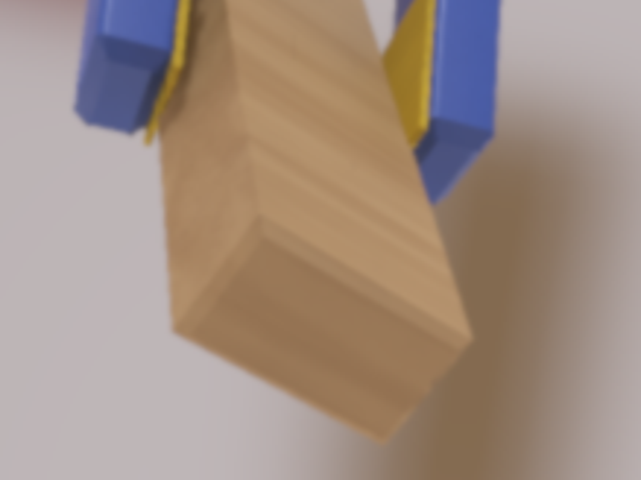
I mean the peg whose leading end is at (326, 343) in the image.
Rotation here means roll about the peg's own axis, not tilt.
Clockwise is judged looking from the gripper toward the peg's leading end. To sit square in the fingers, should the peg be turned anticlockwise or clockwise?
clockwise
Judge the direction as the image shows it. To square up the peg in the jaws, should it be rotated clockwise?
no
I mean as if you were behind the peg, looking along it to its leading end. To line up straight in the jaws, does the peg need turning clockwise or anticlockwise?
clockwise
